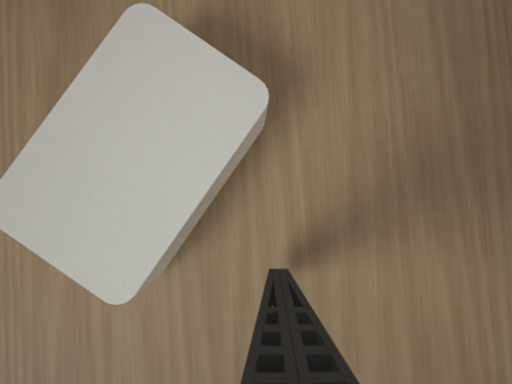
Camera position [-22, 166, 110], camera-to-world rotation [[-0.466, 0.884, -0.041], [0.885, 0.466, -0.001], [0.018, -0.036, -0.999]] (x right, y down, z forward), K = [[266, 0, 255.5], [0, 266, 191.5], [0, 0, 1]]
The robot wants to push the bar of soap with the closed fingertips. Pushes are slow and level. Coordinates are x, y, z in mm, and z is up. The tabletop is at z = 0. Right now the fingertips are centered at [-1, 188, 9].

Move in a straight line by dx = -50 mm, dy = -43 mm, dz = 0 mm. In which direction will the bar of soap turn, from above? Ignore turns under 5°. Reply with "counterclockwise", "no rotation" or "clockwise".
counterclockwise
